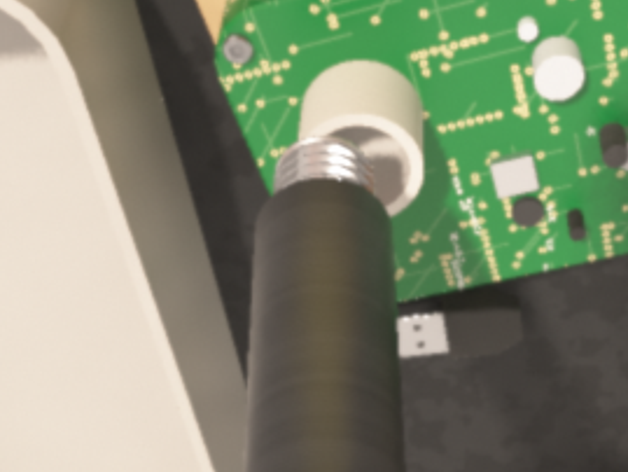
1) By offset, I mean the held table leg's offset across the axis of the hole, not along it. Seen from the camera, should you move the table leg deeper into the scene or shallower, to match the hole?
Deeper
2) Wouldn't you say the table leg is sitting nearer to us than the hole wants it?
Yes
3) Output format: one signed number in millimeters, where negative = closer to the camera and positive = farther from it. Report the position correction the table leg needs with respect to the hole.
4.4
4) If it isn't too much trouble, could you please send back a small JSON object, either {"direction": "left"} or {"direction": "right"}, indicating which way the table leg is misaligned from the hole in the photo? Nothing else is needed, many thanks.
{"direction": "left"}
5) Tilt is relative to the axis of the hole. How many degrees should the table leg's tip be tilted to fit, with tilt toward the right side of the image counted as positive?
3°
